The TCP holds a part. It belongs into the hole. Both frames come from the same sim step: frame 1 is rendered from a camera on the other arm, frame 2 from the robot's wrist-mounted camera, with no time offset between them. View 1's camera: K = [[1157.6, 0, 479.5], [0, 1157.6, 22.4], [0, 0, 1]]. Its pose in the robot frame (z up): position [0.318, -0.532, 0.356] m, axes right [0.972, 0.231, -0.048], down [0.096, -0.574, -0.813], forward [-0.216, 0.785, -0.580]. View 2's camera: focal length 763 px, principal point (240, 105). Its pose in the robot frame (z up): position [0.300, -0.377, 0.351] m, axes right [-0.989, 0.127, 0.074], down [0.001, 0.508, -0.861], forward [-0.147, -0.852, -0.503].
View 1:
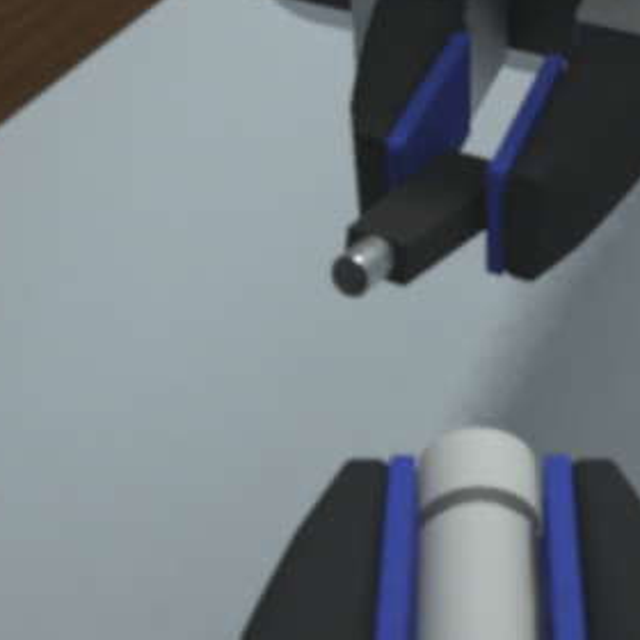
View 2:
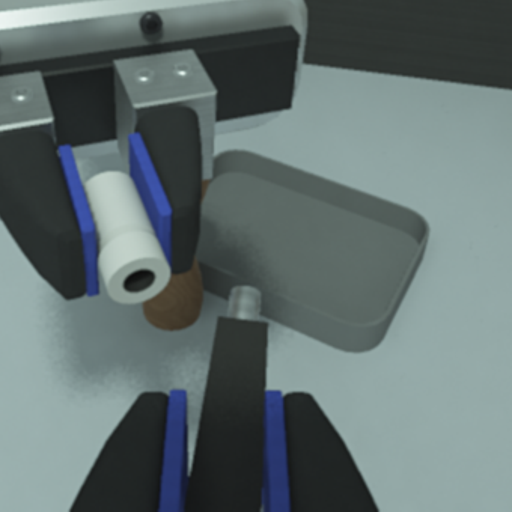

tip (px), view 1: (349, 277)
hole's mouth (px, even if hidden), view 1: (476, 468)
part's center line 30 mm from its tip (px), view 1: (476, 180)
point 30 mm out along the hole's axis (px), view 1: (470, 249)
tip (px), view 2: (245, 292)
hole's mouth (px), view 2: (139, 280)
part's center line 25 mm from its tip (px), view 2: (226, 473)
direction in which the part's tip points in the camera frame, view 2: [0.11, -0.78, 0.61]
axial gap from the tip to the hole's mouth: 15 mm
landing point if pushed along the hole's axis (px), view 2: (210, 222)
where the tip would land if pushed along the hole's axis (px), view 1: (336, 397)
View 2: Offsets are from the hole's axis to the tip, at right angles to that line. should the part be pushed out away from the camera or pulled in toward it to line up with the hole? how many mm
pushed out away from the camera, 6 mm
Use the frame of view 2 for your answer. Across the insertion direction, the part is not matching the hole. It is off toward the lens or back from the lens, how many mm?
Toward the lens, 6 mm.
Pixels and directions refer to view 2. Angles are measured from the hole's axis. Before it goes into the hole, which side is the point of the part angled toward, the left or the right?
It's angled toward the right.
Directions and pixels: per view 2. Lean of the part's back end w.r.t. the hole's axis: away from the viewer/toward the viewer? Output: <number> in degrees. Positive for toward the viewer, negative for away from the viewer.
-9
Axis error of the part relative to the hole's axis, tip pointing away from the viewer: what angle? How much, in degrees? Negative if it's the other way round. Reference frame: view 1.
-16
